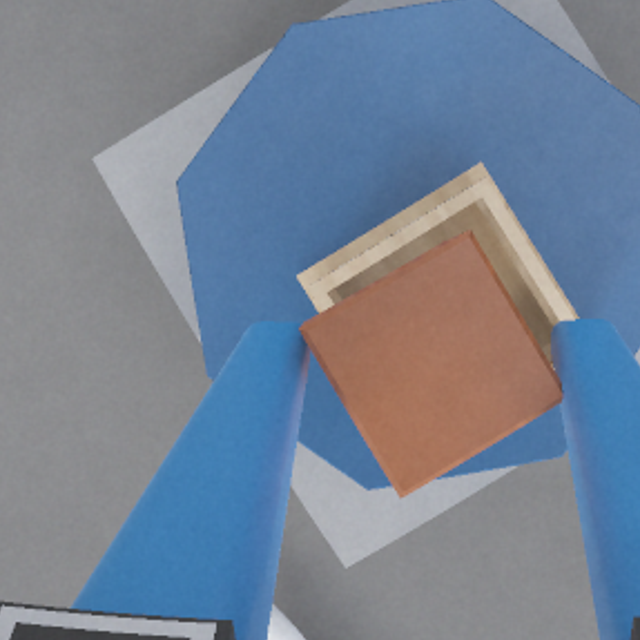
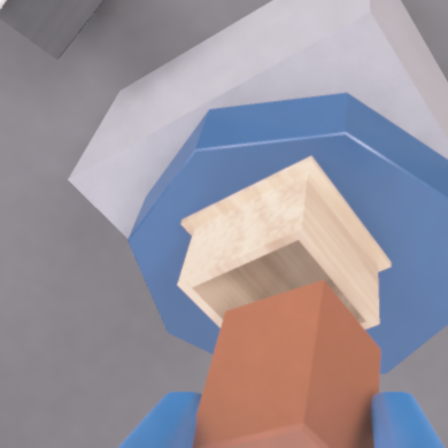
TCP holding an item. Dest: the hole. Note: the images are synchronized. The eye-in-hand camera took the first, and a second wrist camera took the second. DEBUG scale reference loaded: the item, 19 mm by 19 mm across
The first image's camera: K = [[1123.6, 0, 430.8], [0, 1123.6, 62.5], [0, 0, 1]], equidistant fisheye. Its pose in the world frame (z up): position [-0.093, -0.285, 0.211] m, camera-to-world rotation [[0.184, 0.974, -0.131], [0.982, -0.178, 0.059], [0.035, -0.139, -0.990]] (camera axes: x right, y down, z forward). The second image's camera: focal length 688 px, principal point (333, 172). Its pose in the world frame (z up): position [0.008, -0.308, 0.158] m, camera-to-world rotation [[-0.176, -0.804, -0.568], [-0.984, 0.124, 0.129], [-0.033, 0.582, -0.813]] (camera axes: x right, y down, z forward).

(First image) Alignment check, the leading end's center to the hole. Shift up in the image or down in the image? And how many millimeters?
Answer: up, 2.9 mm

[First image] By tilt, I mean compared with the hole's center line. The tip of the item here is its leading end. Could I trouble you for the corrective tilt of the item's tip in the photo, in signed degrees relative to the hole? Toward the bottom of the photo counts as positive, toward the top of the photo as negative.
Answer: -4°

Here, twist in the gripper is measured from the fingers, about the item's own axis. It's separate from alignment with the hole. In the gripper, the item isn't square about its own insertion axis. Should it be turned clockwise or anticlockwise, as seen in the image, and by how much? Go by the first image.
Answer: clockwise, 30°

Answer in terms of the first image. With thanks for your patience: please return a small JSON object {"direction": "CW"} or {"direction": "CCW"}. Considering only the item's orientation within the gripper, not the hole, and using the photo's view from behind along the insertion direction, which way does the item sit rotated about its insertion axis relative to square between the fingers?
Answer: {"direction": "CCW"}

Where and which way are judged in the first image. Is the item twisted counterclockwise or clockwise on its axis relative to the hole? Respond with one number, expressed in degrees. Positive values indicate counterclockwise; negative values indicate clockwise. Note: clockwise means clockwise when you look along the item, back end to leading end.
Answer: -2

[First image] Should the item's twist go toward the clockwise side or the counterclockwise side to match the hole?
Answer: counterclockwise

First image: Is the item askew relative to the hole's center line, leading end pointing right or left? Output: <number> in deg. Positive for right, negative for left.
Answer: -4
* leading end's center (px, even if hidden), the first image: (414, 352)
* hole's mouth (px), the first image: (452, 321)
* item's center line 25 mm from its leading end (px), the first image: (436, 365)
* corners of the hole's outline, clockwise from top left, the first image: (326, 292), (481, 196), (577, 348), (423, 444)
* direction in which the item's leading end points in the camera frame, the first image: [-0.10, 0.21, 0.97]
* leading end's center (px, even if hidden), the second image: (304, 327)
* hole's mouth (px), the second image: (280, 304)
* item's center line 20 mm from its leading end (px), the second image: (286, 439)
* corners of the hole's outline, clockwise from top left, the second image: (191, 287), (298, 239), (366, 321), (264, 361)
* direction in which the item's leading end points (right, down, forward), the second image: [0.10, -0.63, 0.77]
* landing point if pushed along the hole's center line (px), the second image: (307, 294)
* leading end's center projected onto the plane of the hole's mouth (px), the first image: (412, 345)

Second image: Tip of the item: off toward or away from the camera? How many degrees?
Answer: Toward, 4°

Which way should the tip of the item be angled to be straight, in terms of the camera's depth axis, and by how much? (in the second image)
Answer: Away from the camera, 4°
